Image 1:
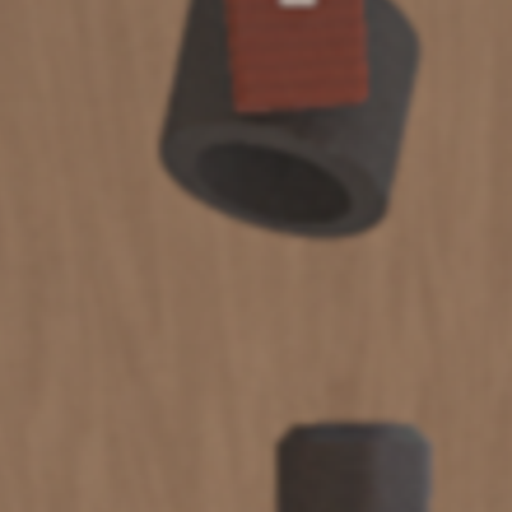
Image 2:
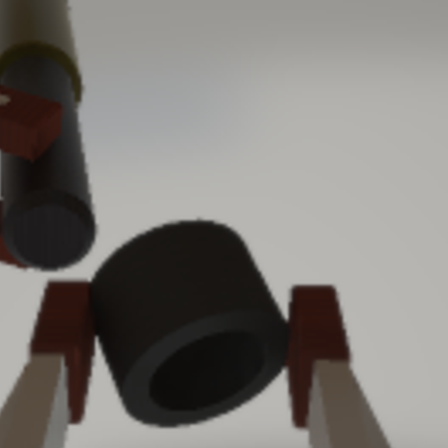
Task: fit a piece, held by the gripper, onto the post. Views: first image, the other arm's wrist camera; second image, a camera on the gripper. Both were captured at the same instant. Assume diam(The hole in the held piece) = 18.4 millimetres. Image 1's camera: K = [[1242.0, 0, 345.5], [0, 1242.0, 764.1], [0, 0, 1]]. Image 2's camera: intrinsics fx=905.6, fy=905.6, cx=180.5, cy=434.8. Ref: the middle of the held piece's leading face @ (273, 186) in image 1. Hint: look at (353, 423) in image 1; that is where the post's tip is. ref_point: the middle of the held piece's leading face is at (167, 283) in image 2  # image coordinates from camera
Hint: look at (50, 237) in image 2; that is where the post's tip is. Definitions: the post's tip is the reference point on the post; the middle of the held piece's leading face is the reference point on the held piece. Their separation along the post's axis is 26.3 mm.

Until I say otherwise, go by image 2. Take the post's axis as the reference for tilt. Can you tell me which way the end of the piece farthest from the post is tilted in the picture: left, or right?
Right

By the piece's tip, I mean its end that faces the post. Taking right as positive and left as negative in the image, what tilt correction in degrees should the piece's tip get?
10°

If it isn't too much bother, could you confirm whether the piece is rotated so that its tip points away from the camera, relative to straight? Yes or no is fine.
No

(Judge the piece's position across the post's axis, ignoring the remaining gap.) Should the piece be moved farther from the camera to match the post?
Yes

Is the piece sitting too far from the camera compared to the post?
No
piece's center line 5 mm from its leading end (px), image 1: (282, 142)
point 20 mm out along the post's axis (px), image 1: (353, 219)
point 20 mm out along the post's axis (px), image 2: (56, 302)
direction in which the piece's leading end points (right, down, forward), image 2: [-0.34, -0.81, 0.48]
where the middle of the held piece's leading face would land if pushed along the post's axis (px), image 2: (146, 198)
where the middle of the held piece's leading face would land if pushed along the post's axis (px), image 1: (276, 425)

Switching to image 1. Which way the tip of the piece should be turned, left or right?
It should be turned to the right.

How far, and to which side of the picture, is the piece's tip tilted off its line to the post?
13° to the left

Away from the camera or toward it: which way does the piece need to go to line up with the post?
toward

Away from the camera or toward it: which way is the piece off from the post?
away
